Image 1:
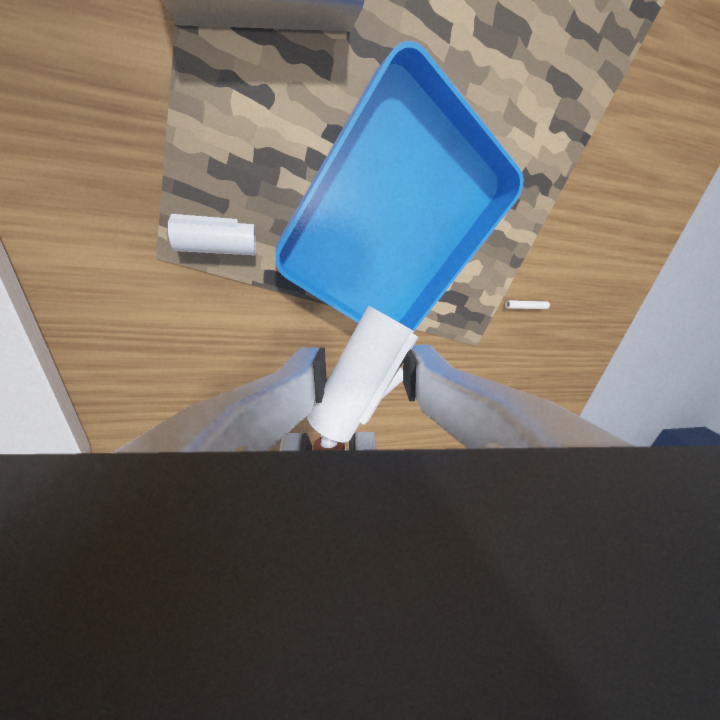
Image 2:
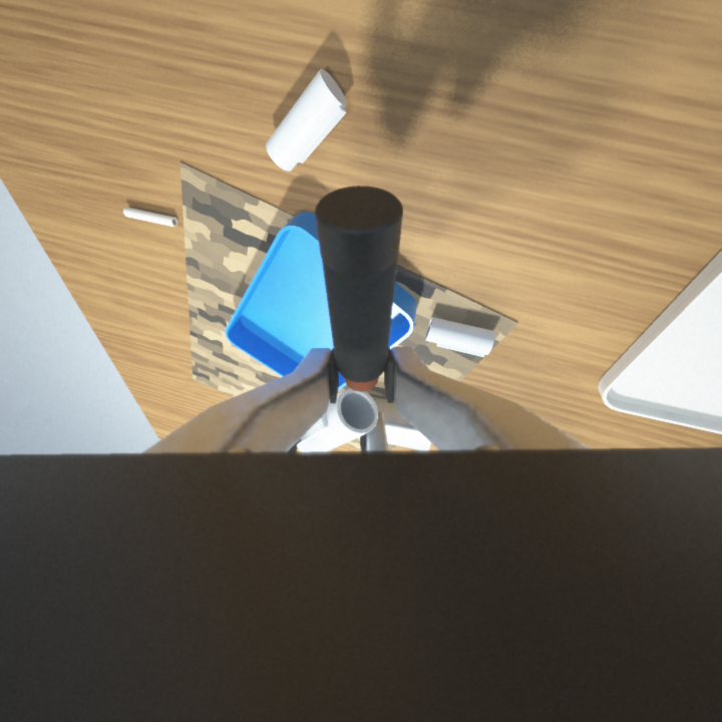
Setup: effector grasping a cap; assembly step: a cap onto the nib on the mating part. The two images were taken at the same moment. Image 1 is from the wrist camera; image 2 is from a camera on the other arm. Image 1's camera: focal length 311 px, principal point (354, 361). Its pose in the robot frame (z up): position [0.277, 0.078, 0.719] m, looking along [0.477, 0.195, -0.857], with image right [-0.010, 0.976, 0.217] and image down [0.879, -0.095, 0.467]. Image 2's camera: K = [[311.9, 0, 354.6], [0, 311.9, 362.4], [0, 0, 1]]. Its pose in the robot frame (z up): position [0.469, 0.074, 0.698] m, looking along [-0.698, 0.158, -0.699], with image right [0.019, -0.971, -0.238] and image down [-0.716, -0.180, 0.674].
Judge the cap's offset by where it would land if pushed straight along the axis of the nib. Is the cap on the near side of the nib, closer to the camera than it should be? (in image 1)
Yes
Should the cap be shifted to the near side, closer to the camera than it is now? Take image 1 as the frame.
No
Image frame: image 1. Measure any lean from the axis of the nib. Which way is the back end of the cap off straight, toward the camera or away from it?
Away from the camera, by 3°.
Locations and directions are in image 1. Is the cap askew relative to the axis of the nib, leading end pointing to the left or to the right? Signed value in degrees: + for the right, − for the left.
-31
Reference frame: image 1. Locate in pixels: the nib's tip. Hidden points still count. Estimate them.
(328, 429)
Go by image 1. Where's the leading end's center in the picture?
(328, 427)
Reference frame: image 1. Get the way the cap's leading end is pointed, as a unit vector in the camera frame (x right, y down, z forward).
[-0.49, 0.86, 0.17]
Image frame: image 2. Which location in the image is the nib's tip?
(361, 386)
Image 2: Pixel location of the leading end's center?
(358, 409)
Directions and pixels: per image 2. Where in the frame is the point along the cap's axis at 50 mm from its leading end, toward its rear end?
(313, 436)
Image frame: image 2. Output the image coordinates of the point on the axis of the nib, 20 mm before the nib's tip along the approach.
(361, 407)
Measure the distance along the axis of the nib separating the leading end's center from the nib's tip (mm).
6 mm
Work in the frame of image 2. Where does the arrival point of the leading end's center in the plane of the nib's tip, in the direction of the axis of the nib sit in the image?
(358, 403)
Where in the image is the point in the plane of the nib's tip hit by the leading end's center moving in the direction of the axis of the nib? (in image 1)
(329, 439)
